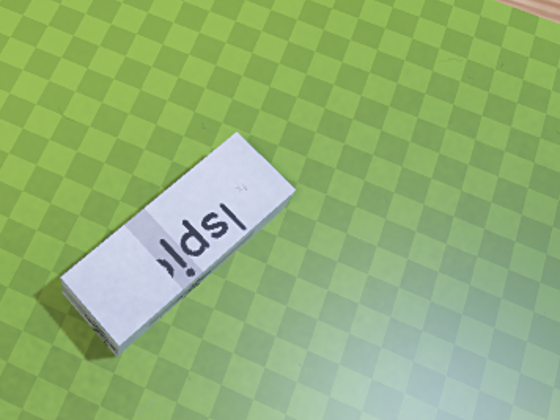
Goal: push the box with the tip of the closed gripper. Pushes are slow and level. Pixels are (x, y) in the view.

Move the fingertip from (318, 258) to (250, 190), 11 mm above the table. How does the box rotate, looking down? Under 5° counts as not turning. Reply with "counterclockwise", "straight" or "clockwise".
counterclockwise
